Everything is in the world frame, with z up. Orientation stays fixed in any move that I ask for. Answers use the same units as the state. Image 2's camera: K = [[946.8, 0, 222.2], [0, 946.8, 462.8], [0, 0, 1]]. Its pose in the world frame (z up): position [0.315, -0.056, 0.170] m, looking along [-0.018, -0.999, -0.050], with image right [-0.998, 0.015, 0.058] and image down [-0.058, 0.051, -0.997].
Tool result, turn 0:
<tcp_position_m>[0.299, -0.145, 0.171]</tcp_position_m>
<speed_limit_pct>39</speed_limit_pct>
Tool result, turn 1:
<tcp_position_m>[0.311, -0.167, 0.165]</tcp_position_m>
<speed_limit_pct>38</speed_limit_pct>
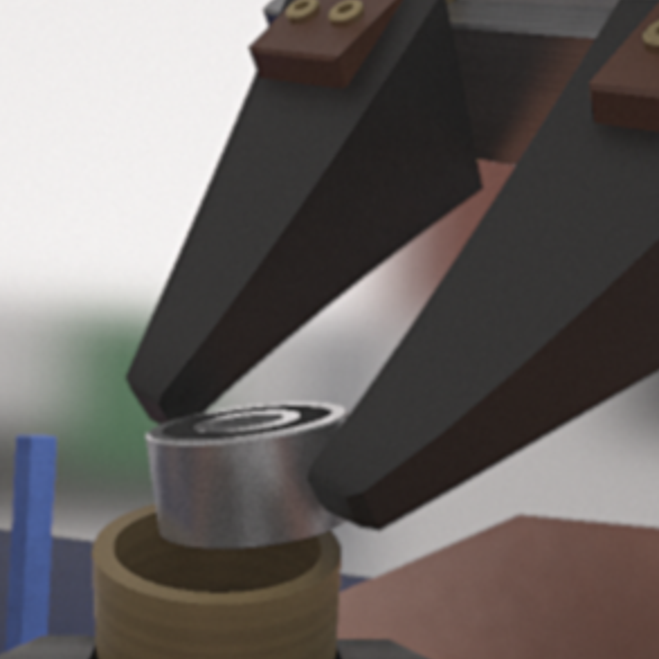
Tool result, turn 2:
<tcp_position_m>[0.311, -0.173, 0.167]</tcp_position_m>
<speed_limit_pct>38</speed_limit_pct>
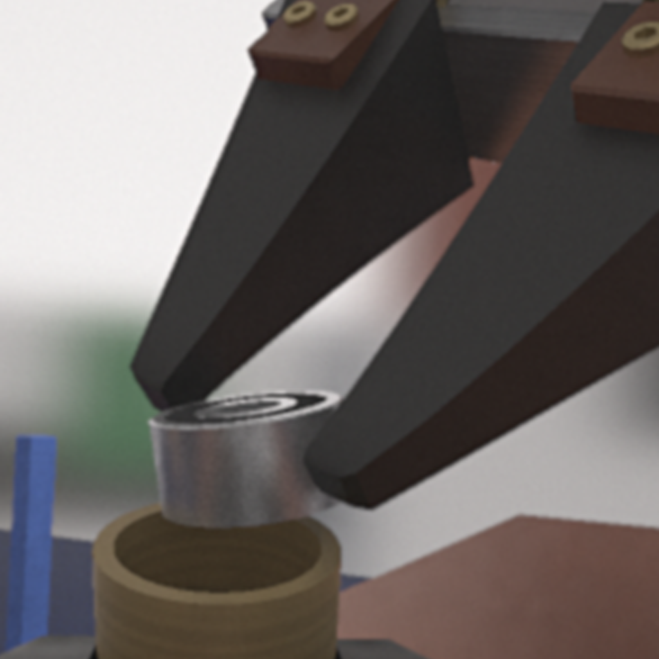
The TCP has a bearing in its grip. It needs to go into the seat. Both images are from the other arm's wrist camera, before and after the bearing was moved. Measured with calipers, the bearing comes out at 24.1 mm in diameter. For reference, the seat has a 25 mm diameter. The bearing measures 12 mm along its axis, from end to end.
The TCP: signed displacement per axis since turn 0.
[0.012, -0.028, -0.004]
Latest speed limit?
38%
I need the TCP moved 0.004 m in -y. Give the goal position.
[0.311, -0.177, 0.167]
